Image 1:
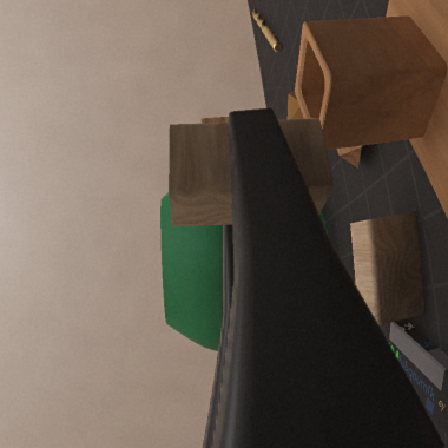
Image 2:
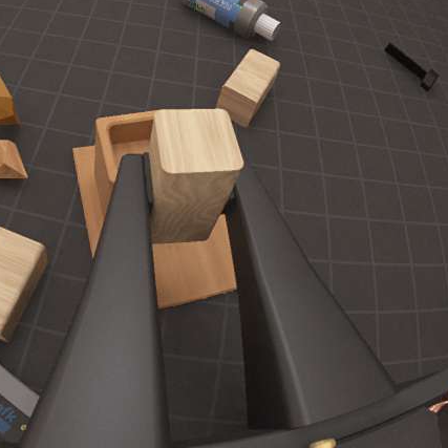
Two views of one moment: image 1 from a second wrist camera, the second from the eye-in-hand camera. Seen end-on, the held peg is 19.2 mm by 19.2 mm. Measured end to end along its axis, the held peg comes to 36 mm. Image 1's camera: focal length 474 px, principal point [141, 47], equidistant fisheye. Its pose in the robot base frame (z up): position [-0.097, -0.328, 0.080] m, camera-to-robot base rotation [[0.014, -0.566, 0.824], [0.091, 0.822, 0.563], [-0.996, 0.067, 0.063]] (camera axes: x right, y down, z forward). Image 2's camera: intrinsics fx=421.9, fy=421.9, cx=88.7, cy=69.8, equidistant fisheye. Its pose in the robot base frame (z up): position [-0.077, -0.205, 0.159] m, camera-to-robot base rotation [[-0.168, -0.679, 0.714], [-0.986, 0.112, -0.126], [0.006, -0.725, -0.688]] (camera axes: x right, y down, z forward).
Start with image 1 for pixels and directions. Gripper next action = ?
Tilt the held peg's back end 2.0 degrees down in the image, pivoting on its tip. Turn it 9.4 degrees counterclockwise, as seen from its back end. Shift the held peg 22.4 mm up in the image and 24.2 mm away from the camera. Then guide it straight in.
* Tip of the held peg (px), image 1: [318, 169]
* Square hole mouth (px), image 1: [310, 85]
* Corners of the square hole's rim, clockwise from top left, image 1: [304, 36], [325, 80], [314, 136], [297, 90]
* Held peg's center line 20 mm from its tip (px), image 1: [237, 174]
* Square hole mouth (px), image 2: [141, 143]
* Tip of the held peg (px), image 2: [174, 214]
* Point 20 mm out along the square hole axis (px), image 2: [147, 105]
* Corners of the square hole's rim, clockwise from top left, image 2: [106, 124], [161, 116], [178, 162], [119, 172]
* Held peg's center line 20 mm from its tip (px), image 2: [186, 177]
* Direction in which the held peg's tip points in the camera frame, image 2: [0.00, 0.76, 0.65]
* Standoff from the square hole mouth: 6.7 mm
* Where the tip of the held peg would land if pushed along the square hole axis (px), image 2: [170, 224]
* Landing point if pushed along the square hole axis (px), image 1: [343, 166]
